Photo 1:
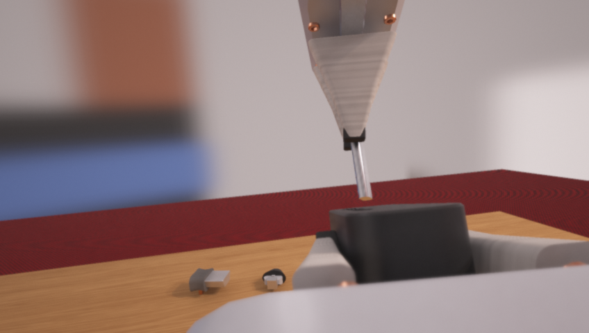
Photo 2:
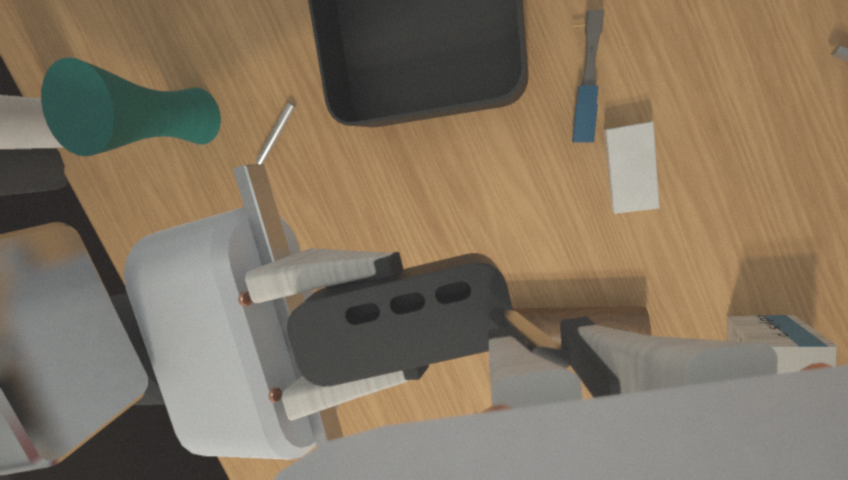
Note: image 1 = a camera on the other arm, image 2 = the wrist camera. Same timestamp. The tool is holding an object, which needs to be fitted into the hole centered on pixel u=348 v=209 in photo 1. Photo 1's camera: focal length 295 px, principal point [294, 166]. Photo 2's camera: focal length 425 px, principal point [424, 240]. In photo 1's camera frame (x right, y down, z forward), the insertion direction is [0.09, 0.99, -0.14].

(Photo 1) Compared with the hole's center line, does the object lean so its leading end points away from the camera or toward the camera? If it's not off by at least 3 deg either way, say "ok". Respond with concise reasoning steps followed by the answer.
If it were straight, the object would be seen about 90° from end-on
It's seen about 100° from end-on
Its rear end leans 100 - 90 = 10° away from the camera, so its leading end points toward the camera
Final answer: toward

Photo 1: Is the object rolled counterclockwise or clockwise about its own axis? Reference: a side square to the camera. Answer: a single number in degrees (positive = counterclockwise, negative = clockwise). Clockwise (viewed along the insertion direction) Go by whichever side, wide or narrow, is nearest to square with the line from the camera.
-14

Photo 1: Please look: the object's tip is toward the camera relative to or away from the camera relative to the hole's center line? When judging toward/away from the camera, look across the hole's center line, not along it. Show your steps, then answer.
Photo 1: leading end at [365, 198], hole at [348, 209]
Photo 2: leading end at [503, 316], hole at [453, 292]
Let g be the gap along the axis, d the offset away from photo 1's camera, and s the offset to the right in photo 1
s ≈ 7.1 mm
In photo 1 it looks 3.7 mm out along the axis: 1.0 g + 0.02 d = 3.7
In photo 2 it looks 13.5 mm across the axis (right is positive): 1.0 d - 0.05 s = 13.5
Solving: g = 3.4 mm, d = 13.9 mm
Final answer: away

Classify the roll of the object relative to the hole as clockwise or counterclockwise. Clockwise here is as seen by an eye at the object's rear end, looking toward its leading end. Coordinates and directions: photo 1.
clockwise

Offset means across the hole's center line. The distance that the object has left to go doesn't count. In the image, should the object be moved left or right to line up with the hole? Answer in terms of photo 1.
Left

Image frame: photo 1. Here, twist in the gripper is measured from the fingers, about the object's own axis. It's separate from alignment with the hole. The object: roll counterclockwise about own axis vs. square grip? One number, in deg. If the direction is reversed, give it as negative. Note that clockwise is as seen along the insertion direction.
-19

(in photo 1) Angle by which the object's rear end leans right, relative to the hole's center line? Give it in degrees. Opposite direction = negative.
-1

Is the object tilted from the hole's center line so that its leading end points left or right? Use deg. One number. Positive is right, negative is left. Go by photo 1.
+1
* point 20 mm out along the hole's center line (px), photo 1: [342, 157]
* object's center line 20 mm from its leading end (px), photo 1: [358, 154]
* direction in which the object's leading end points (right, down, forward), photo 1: [0.08, 0.95, -0.30]
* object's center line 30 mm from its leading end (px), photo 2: [548, 355]
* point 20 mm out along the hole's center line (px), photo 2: [455, 313]
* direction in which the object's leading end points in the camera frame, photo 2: [-0.13, -0.10, 0.99]
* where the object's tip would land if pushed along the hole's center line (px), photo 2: [502, 313]
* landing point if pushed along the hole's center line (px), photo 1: [366, 206]

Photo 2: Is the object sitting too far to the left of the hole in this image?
No

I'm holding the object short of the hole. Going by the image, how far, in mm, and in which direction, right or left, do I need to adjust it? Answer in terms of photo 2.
11.8 mm, left
